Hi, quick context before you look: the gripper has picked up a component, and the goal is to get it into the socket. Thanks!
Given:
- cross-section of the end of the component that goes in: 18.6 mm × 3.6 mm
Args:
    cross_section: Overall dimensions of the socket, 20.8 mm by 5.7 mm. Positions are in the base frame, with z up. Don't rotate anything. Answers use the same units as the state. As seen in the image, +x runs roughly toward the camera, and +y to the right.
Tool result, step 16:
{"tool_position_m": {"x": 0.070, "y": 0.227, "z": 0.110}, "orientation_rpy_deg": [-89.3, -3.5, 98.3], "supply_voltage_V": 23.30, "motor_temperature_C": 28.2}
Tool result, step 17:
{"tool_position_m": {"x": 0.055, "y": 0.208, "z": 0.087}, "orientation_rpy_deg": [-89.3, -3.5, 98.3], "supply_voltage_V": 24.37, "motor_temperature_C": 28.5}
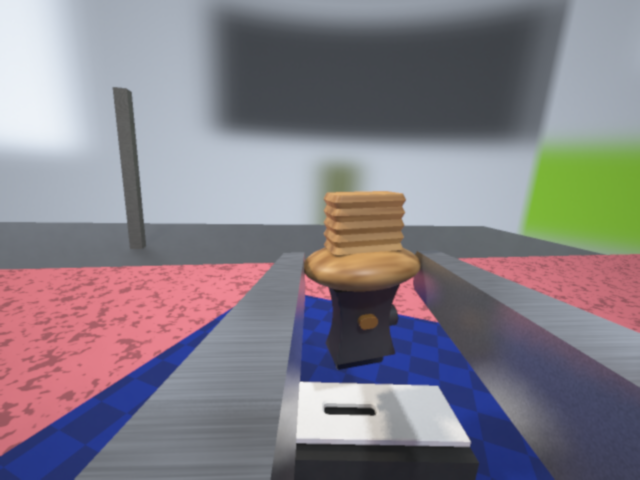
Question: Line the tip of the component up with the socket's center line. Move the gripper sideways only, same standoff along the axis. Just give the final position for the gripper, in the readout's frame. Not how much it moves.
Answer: {"x": 0.054, "y": 0.206, "z": 0.087}

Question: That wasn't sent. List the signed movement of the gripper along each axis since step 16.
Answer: {"x": -0.015, "y": -0.019, "z": -0.023}

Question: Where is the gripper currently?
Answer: {"x": 0.055, "y": 0.208, "z": 0.087}
